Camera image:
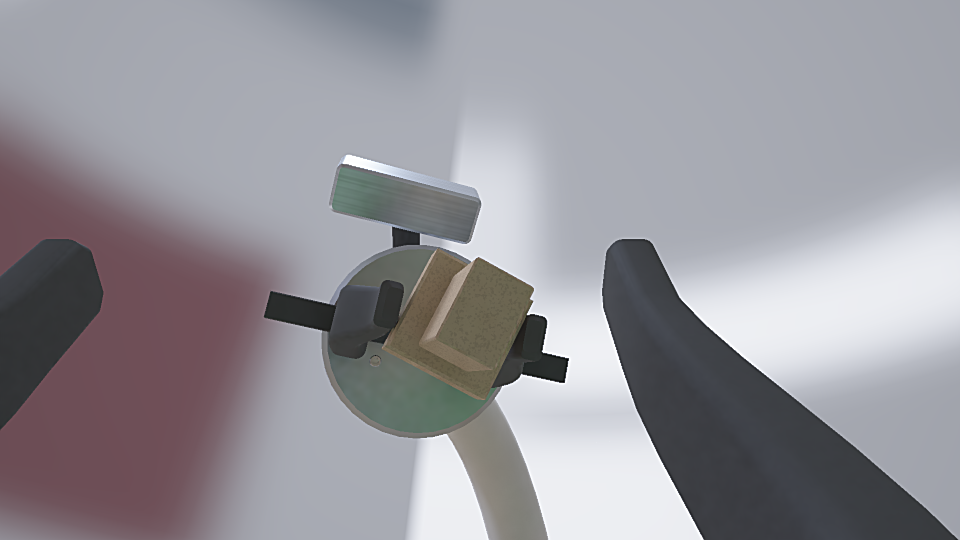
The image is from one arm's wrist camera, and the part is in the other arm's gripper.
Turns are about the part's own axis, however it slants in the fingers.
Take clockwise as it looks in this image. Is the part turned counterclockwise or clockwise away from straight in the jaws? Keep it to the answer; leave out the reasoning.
clockwise
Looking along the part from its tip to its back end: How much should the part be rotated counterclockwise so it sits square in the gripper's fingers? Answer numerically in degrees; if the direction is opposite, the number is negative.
16
